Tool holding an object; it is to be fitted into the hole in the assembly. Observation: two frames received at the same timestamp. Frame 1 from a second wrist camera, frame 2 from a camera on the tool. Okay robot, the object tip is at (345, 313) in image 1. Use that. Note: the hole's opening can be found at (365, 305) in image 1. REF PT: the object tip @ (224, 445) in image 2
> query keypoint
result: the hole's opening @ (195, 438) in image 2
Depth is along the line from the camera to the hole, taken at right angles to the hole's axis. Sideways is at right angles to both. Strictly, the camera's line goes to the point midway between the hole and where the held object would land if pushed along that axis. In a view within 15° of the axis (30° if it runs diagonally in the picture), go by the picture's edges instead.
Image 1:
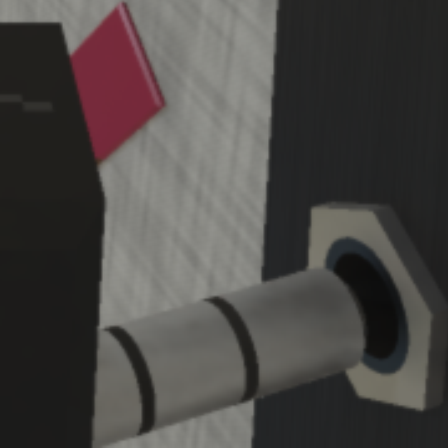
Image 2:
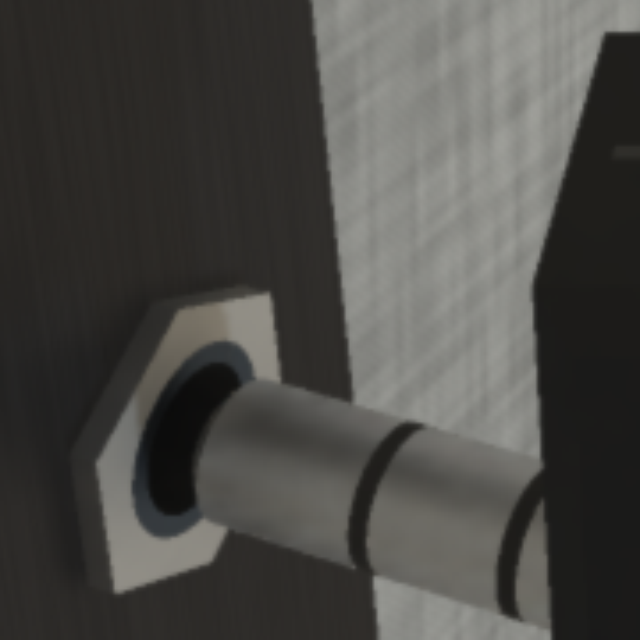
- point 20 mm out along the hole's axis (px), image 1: (102, 384)
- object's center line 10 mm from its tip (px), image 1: (216, 352)
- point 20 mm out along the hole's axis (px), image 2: (572, 551)
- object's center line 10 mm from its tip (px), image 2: (409, 501)
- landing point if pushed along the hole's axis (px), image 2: (194, 436)
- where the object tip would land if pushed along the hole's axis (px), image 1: (366, 307)
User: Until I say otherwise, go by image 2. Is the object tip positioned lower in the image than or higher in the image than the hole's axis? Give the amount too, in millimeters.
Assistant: 0.1 mm higher
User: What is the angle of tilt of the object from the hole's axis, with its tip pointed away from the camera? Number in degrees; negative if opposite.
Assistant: 0
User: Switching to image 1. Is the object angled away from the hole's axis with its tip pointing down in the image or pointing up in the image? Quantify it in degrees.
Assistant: 0°
